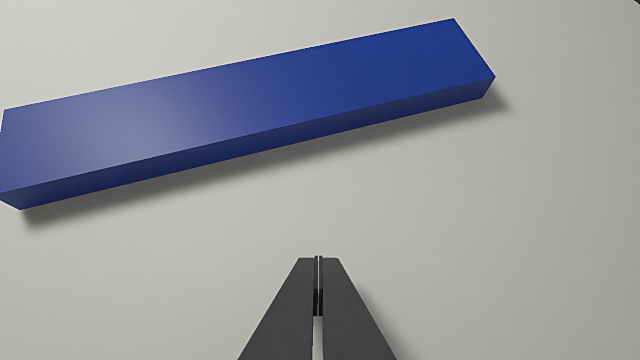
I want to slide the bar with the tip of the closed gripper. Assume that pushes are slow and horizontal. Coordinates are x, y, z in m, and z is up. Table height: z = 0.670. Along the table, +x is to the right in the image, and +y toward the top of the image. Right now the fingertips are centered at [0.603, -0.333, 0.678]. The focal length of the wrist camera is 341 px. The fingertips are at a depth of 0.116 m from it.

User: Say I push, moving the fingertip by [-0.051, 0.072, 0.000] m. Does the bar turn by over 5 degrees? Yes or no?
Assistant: Yes

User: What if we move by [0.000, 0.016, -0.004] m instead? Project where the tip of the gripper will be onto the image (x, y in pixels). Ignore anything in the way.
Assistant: [318, 227]

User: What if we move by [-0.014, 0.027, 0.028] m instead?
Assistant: [273, 157]

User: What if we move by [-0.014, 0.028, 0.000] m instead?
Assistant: [280, 192]
